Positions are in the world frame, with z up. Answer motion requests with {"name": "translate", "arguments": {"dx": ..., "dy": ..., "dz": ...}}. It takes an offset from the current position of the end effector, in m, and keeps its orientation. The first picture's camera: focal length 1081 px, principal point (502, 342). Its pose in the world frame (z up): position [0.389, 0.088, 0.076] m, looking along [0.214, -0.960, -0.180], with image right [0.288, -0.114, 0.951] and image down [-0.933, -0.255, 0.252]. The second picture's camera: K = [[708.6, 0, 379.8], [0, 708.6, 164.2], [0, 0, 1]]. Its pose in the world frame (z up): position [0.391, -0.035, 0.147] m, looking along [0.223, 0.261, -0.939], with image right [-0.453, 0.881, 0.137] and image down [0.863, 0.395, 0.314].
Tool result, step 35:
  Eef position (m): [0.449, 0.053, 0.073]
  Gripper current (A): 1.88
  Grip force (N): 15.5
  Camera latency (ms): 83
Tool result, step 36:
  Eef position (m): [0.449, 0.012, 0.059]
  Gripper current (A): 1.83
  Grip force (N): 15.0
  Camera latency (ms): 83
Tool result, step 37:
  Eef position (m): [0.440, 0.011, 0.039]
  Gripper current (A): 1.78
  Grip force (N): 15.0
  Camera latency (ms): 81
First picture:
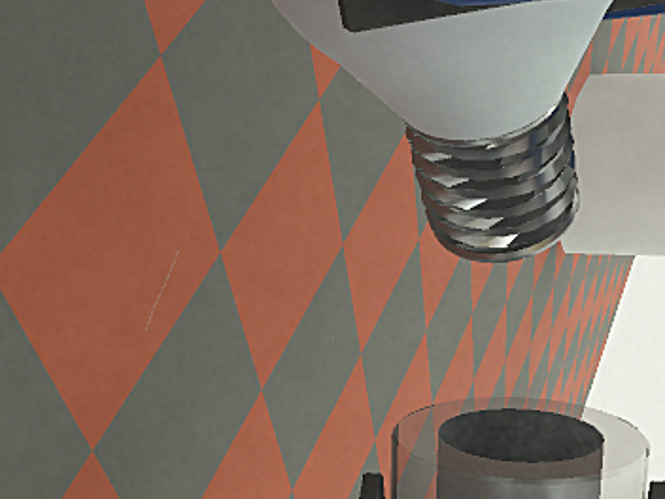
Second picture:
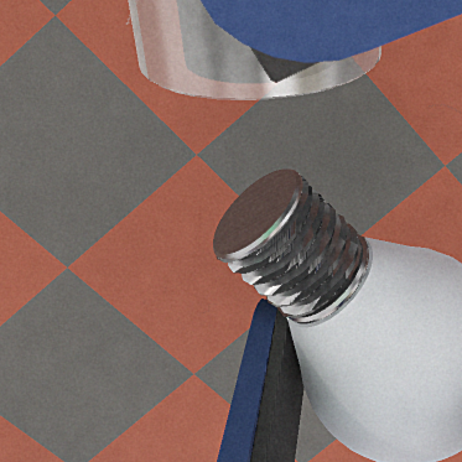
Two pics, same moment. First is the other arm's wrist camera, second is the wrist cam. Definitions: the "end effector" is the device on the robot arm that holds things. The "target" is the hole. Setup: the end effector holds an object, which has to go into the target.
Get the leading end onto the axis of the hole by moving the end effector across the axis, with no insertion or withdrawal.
{"name": "translate", "arguments": {"dx": -0.001, "dy": 0.003, "dz": 0.004}}
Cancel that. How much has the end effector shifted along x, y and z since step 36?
[-0.009, -0.001, -0.020]
